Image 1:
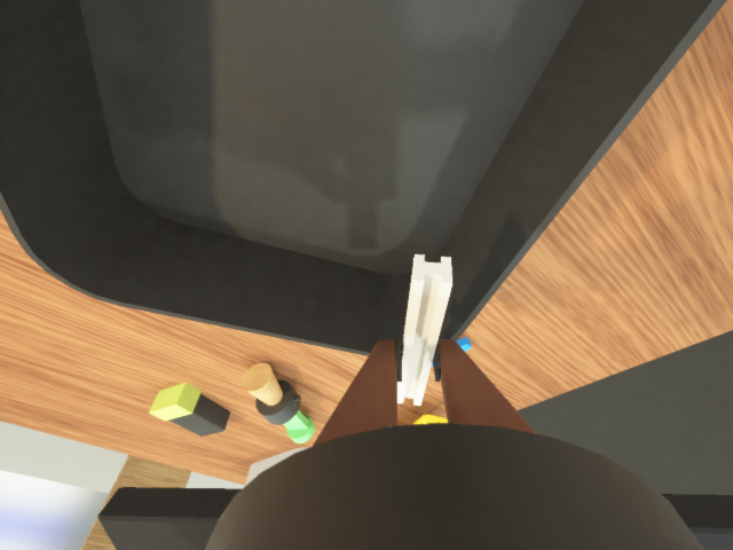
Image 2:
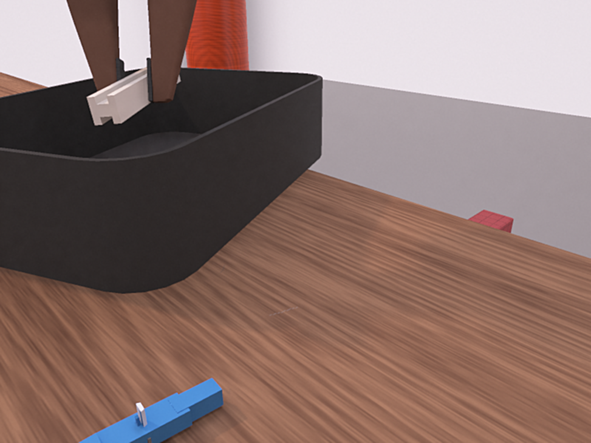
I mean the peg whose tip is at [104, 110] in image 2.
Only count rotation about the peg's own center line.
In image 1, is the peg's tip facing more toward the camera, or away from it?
Away
